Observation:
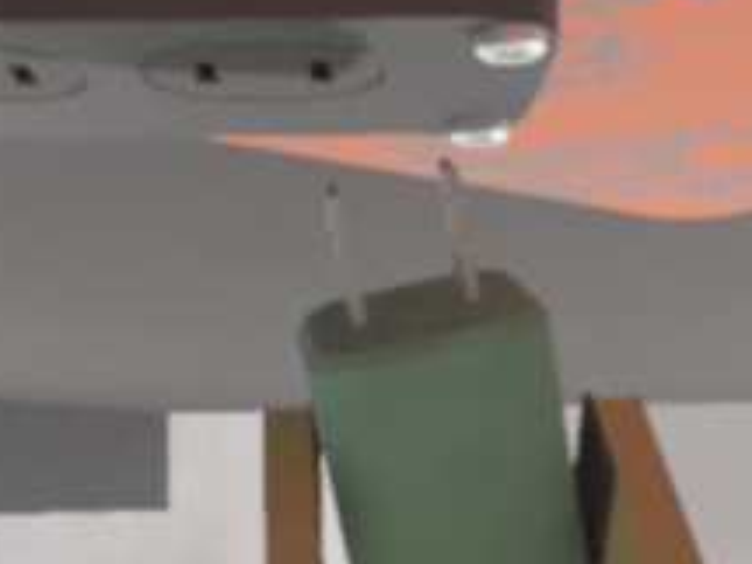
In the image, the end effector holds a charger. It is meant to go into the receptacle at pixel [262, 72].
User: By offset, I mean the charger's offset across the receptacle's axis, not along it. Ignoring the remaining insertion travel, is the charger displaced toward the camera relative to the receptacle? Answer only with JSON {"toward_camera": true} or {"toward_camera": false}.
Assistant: {"toward_camera": true}
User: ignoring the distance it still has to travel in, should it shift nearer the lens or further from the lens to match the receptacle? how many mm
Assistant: further from the lens, 2.3 mm
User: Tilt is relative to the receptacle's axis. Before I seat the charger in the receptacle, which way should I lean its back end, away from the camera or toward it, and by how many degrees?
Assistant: Toward the camera, by 21 degrees.
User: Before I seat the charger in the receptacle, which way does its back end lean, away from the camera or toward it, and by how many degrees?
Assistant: Away from the camera, by 21 degrees.
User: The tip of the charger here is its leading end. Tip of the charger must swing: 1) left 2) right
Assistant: 2
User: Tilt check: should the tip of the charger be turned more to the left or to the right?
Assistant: right
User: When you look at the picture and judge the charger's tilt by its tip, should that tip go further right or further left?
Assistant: The tip should go further right.
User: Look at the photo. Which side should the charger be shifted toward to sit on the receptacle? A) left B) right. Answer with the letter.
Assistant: A
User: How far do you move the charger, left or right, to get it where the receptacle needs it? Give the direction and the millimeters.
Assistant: 13.8 mm left
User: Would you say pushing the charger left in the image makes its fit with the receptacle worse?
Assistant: No
